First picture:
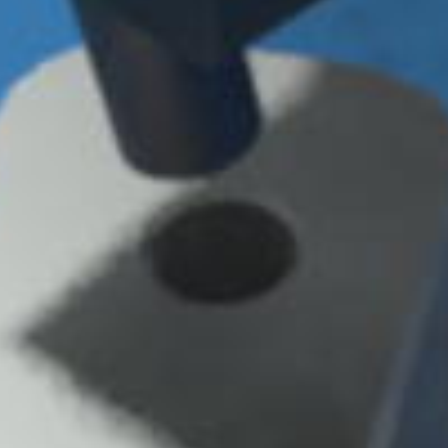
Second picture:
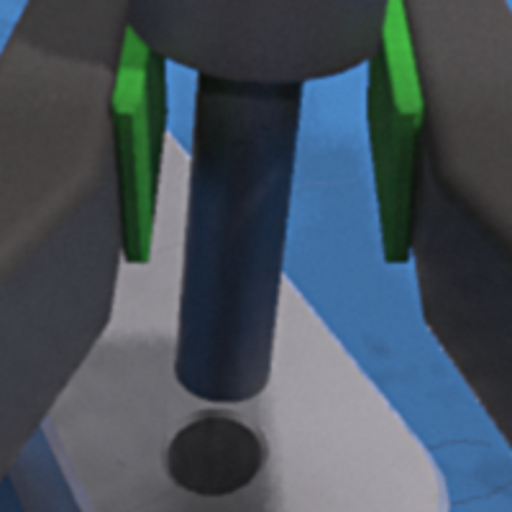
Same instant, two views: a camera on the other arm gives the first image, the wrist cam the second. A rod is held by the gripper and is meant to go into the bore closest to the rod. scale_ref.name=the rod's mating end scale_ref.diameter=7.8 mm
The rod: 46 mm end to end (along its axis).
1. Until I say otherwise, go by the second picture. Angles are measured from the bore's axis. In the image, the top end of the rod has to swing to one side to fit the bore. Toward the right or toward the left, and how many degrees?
Toward the left, 6°
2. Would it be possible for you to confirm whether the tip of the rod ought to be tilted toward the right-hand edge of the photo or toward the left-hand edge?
It ought to be tilted toward the right-hand edge.
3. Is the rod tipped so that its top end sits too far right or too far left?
right
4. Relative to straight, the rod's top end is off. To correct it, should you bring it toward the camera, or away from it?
toward
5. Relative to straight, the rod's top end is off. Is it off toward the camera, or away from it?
away
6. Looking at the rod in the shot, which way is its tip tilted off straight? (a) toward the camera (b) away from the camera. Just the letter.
a
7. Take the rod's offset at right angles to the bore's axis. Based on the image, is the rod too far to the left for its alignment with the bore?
No
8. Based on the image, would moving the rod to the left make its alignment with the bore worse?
No
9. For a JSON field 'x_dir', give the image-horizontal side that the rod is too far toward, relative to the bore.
right
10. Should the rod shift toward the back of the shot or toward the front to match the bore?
Toward the front
